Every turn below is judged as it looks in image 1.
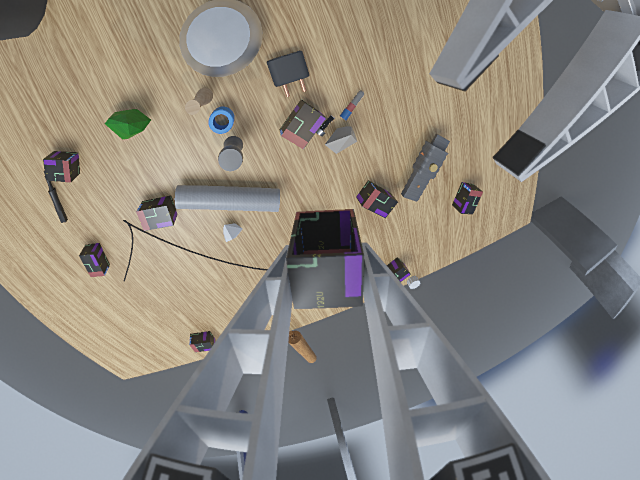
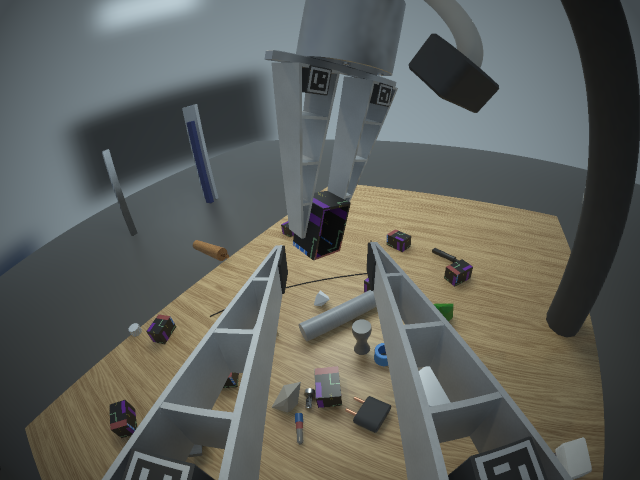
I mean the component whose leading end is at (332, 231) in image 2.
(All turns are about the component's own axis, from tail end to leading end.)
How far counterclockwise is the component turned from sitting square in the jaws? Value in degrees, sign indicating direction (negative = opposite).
-1
